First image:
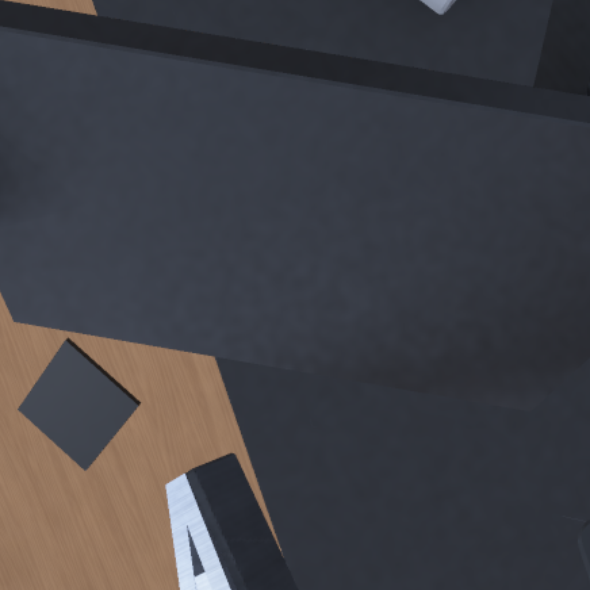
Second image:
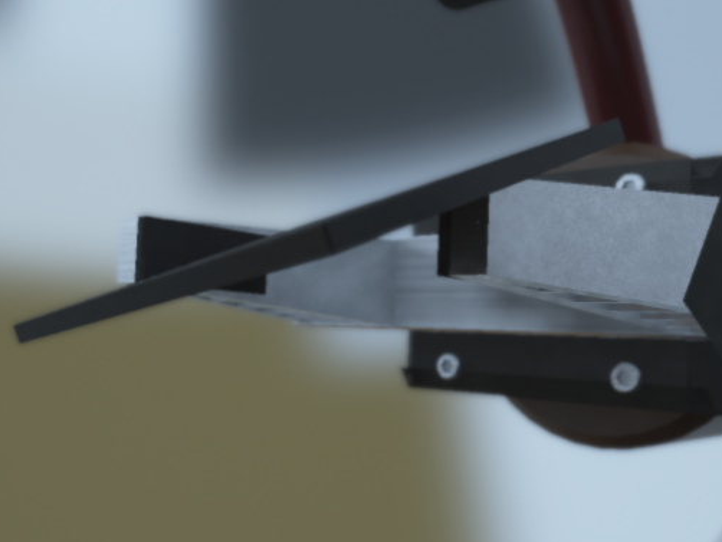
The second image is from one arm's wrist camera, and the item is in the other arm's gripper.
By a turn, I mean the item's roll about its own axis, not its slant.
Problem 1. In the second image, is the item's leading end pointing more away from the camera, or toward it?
toward

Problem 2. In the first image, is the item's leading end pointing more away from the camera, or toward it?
away

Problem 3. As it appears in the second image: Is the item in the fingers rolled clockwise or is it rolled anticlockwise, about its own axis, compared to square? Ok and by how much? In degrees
10° anticlockwise

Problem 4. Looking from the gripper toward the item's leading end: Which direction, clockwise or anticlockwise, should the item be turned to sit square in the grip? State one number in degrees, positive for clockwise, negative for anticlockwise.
-10

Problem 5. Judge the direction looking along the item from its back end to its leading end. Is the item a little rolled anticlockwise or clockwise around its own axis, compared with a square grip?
clockwise
